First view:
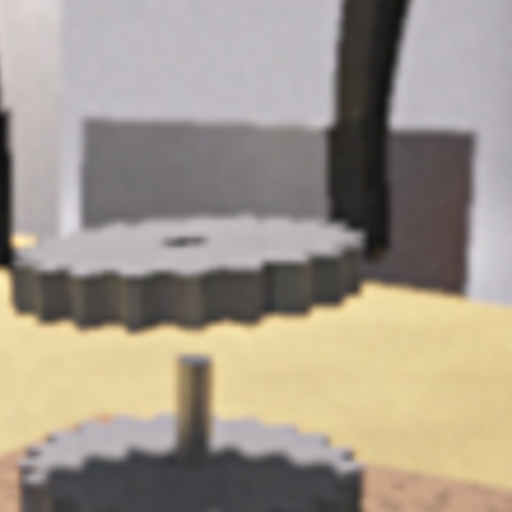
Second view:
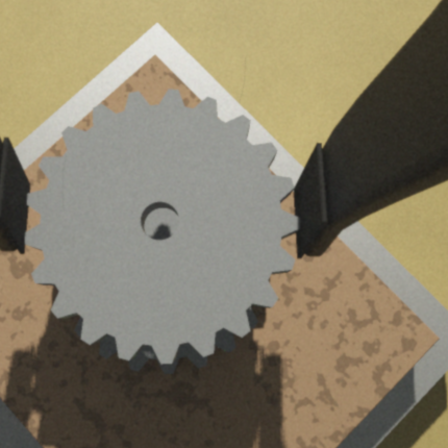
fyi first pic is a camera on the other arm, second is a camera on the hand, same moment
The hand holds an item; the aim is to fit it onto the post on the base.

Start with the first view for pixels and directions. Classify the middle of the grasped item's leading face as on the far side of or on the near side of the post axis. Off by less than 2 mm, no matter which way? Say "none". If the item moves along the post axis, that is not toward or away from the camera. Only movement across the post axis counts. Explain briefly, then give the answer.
Leading end at [187, 292], post at [195, 358]
Gap along the axis ≈ 9.4 mm
Pushed straight on, it lands at [186, 352]
Its miss has a component of 5.6 px to the far side
Scale that way ≈ 1.52 px/mm
Offset = 5.6 / 1.52 = 3.7 mm
Answer: far side

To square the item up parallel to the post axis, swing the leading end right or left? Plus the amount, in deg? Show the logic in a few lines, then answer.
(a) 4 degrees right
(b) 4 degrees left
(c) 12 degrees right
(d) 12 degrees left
Leading end at [187, 292]
10 mm back along its center line: [183, 226]
If it were straight, that would be at [188, 226]
The difference has a component of 4.9 px left
At about 6.7 px/mm, that's 4.9 / 6.7 = 0.7 mm
Its tail end leans asin(0.7 / 10) = 4° that way, so its leading end points right
Answer: b

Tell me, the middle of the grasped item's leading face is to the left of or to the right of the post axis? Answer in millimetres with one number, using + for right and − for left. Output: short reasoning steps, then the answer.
Leading end at [187, 292], post at [195, 358]
Gap along the axis ≈ 9.4 mm
Pushed straight on, it lands at [186, 352]
Its miss has a component of 9.2 px left
Scale that way ≈ 6.62 px/mm
Offset = 9.2 / 6.62 = 1.4 mm
Answer: -1.4

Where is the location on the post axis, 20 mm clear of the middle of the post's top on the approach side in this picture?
[198, 224]

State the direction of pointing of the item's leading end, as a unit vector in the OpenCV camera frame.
[0.06, 0.96, 0.26]

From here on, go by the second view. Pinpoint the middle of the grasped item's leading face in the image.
[162, 226]

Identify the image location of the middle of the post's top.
[163, 250]

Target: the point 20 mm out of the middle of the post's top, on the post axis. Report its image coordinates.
[164, 239]

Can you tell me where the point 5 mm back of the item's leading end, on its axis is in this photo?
[160, 222]

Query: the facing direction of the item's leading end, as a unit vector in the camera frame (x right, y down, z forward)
[0.07, 0.21, 0.98]

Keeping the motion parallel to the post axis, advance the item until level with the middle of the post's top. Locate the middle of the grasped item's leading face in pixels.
[162, 232]

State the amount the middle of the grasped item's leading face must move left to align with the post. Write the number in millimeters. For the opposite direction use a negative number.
-0.3

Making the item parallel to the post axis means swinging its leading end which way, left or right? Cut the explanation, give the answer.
left

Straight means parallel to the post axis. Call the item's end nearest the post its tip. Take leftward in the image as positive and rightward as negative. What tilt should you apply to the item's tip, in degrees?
4°
